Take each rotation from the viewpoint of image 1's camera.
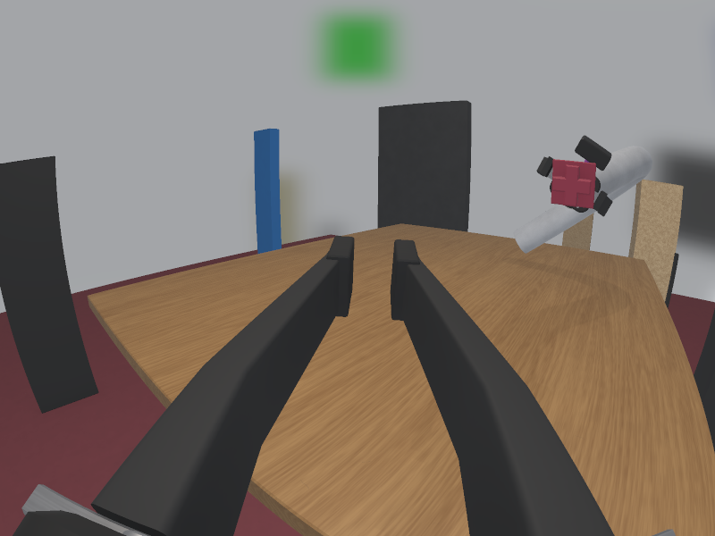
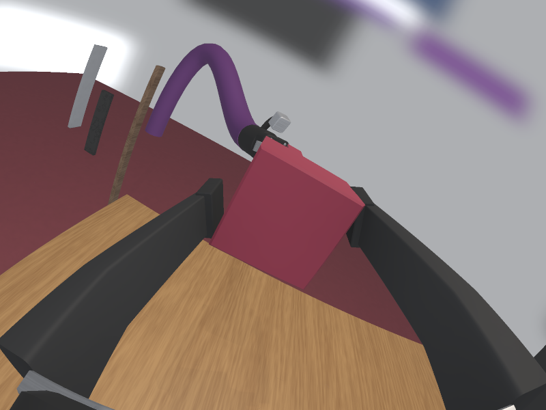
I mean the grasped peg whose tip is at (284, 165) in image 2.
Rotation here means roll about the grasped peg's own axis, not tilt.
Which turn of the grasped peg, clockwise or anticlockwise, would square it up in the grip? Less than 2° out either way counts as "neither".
Clockwise
